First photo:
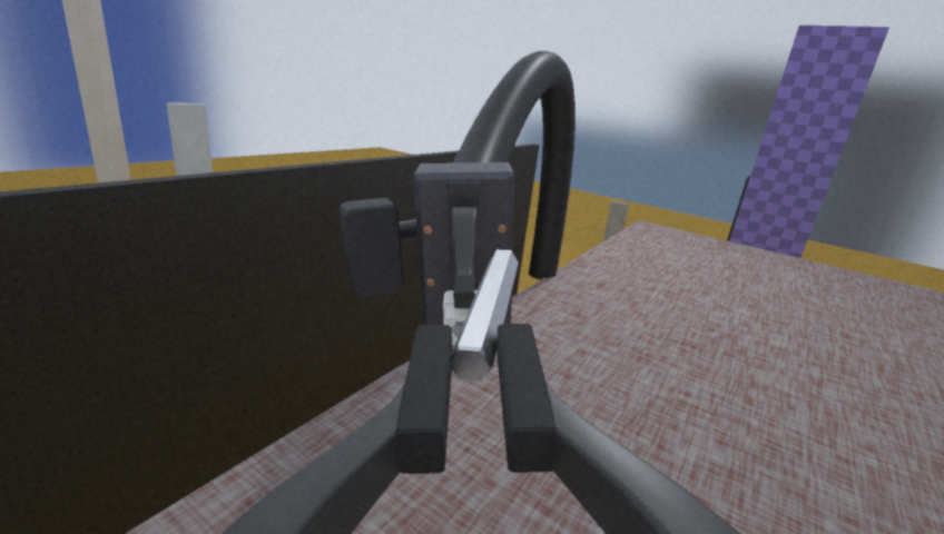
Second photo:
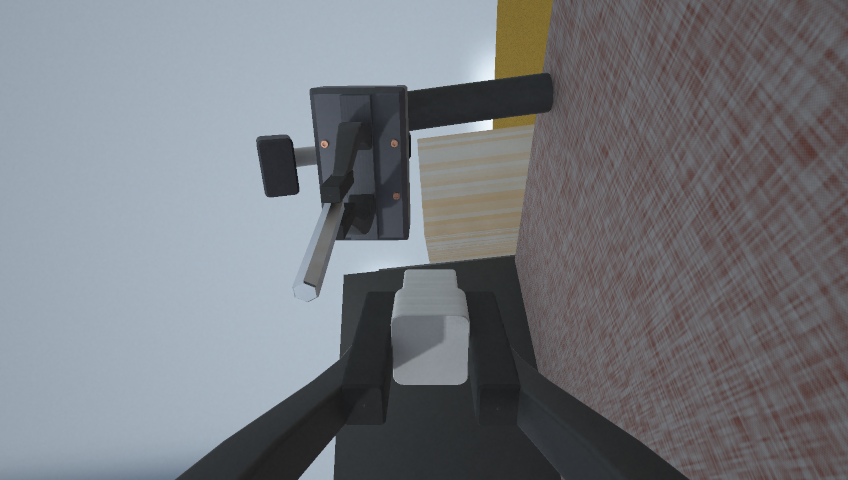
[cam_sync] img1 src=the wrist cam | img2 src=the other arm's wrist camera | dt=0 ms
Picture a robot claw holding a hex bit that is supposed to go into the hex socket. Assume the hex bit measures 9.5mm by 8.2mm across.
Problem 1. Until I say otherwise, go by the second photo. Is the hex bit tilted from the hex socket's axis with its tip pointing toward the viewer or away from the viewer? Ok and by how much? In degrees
Away, 9°
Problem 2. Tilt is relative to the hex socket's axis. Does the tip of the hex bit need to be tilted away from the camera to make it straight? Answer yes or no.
no
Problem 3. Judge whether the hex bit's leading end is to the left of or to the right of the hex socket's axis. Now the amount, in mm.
Left, 35.2 mm
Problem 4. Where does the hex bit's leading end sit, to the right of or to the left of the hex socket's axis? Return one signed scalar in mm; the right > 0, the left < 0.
-35.2
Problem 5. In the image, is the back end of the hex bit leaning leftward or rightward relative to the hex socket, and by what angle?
Leftward, 5°
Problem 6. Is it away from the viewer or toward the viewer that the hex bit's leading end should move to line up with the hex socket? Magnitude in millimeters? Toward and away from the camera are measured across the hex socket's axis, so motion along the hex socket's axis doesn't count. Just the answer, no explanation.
Toward, 27.8 mm
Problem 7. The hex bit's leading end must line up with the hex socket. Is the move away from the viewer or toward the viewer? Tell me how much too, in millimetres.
Toward, 27.8 mm
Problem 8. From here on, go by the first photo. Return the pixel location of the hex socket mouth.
(463, 331)
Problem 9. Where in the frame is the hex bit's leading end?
(504, 261)
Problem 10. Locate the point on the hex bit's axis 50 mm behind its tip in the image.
(481, 330)
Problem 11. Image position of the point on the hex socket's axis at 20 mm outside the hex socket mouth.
(462, 357)
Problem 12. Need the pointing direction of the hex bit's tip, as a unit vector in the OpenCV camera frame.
[0.17, -0.34, 0.93]
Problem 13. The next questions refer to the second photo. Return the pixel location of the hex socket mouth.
(430, 294)
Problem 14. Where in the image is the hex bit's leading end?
(305, 292)
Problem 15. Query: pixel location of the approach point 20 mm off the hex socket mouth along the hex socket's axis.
(430, 262)
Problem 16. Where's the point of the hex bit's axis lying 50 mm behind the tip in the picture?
(329, 220)
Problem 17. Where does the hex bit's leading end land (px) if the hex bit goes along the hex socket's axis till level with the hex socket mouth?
(277, 342)
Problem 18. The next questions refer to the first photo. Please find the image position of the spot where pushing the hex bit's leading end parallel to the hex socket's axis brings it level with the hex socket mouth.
(498, 235)
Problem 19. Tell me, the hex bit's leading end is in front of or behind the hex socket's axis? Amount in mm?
In front, 41.6 mm
